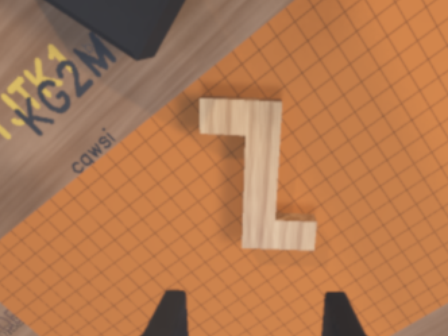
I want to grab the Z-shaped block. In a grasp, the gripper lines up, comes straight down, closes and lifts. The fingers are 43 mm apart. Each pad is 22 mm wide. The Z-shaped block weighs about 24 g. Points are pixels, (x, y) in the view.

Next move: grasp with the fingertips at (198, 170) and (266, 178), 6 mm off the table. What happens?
A finger hits the Z-shaped block on the way in.
